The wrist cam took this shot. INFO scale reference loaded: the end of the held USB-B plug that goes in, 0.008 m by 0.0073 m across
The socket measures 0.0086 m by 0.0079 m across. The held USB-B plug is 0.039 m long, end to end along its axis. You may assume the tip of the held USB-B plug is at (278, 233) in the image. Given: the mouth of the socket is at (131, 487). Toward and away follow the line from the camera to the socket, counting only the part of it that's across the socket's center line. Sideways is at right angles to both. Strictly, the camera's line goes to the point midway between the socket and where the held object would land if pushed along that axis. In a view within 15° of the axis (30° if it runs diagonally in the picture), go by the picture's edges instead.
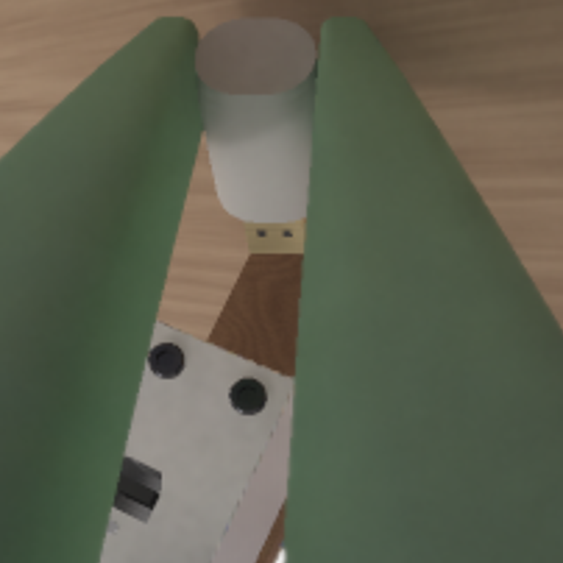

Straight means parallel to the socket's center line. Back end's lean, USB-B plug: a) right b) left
a

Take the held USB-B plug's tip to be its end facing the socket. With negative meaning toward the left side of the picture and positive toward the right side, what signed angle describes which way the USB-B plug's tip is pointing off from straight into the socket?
-4°

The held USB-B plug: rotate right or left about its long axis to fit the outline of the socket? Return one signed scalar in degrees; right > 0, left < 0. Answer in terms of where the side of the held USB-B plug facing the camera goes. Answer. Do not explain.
-23

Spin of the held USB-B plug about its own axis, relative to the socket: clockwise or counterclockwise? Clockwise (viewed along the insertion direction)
counterclockwise

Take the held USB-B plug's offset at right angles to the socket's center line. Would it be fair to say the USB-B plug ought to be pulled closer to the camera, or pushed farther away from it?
pulled

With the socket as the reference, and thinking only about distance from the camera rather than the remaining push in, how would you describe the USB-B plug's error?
Further from the camera than the target

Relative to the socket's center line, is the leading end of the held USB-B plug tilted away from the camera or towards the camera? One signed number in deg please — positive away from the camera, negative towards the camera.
-7

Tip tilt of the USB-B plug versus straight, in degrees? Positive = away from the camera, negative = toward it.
-7°
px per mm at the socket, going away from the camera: 6.7
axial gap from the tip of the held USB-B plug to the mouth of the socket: 11.6 mm
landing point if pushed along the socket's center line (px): (284, 263)
